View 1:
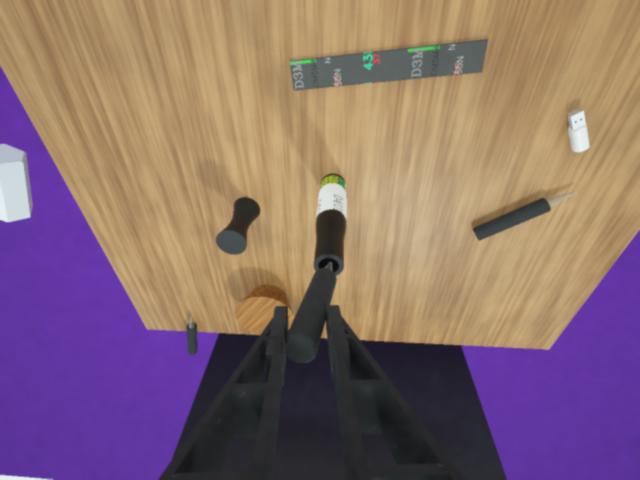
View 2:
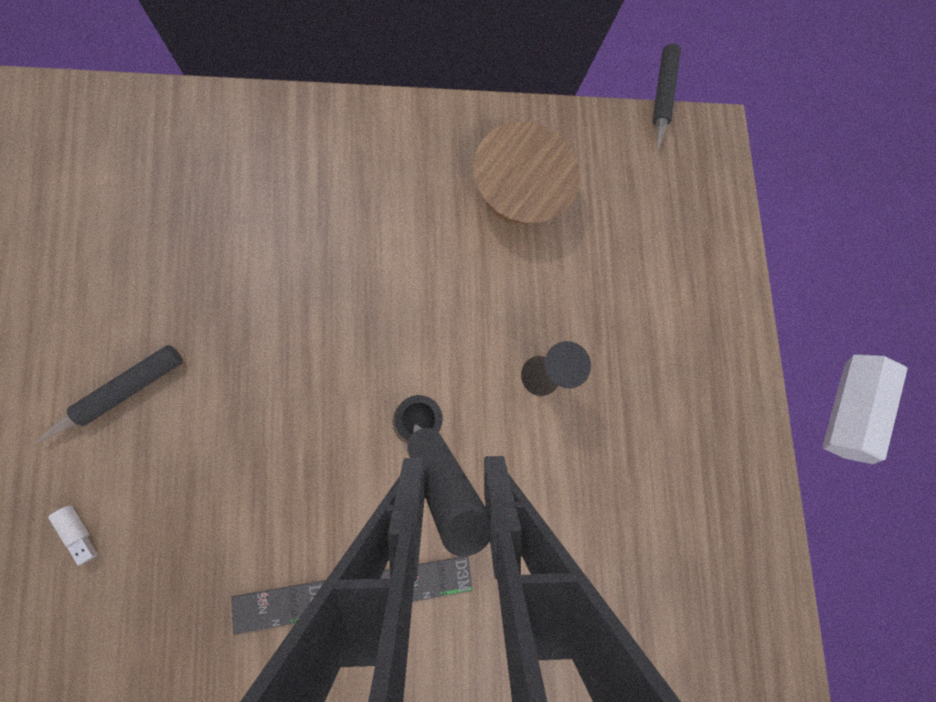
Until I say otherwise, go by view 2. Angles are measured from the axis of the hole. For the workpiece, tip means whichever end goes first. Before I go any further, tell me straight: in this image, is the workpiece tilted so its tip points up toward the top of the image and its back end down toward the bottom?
Yes
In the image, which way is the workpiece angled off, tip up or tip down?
Tip up
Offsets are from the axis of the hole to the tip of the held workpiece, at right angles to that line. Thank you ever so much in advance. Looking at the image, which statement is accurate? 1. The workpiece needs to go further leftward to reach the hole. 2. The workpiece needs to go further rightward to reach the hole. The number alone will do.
2
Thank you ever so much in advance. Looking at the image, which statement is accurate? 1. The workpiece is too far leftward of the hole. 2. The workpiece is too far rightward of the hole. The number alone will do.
1
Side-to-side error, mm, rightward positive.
-1 mm
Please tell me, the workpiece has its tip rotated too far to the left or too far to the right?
Too far to the left.
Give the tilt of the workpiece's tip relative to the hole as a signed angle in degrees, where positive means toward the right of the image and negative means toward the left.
-7°
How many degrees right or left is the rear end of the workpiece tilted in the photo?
7° right.
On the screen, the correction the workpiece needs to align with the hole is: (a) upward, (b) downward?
(a) upward
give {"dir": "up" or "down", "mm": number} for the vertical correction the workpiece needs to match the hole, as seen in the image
{"dir": "up", "mm": 3}
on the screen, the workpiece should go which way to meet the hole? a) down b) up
b
